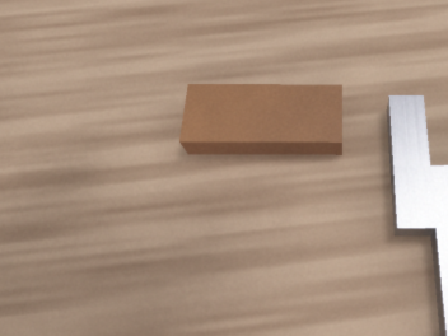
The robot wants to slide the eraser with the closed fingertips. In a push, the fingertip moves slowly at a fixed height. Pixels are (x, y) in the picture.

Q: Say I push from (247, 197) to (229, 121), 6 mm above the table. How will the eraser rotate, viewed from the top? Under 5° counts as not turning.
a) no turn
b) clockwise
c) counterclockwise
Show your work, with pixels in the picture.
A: In the picture, it goes mostly up.
The center of mass is at (265, 119).
The push's line passes left of the center of mass.
Pushing up, left of the center of mass, turns it clockwise.
Answer: b
